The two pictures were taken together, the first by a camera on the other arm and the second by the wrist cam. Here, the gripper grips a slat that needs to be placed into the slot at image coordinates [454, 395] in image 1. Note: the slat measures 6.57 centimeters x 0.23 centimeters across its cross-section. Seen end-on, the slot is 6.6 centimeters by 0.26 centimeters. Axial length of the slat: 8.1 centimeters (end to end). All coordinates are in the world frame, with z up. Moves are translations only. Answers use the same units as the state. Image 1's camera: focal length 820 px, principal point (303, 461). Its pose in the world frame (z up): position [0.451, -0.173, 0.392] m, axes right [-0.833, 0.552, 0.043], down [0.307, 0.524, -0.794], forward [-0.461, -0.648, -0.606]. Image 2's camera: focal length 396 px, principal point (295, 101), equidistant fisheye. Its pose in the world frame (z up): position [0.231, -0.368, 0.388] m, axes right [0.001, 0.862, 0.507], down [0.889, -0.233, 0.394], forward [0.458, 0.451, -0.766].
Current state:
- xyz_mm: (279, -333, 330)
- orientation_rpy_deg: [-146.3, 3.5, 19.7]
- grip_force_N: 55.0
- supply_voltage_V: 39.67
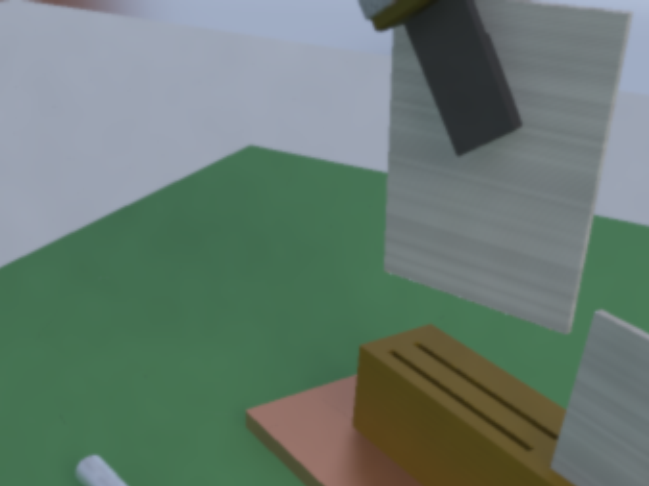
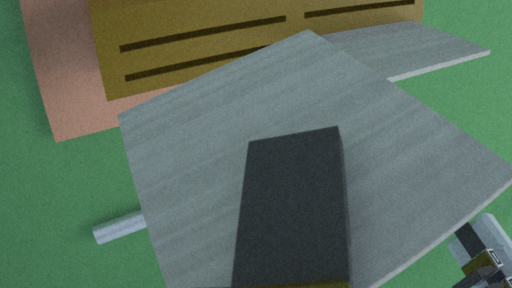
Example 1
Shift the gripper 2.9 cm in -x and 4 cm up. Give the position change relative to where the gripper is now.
(-29, 0, 40)
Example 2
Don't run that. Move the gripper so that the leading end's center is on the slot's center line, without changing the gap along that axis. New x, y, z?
(286, -326, 330)
